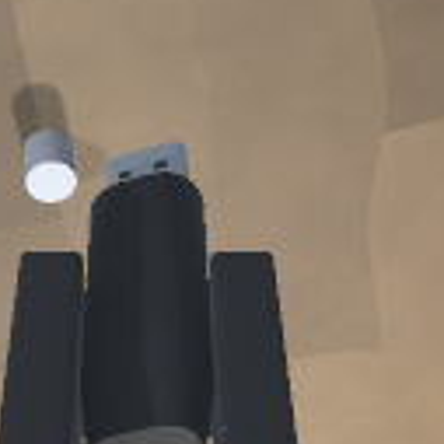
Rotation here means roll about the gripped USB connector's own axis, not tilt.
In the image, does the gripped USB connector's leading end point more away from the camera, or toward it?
Away
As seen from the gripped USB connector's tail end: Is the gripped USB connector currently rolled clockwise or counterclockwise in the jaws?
Counterclockwise
